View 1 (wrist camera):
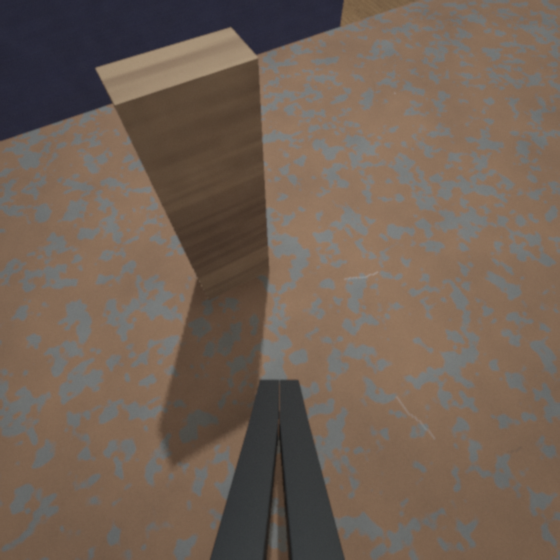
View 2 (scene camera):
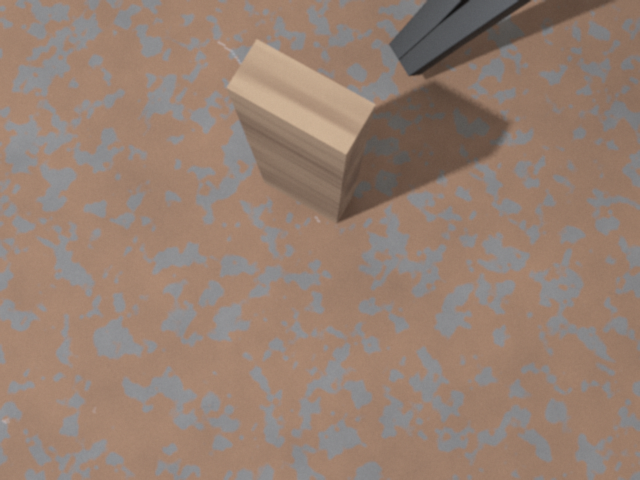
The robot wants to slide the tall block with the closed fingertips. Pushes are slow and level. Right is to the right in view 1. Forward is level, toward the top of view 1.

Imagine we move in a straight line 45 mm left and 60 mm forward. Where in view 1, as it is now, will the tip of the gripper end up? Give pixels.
[184, 257]

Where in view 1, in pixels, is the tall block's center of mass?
[216, 208]

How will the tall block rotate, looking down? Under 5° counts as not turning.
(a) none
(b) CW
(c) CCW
b
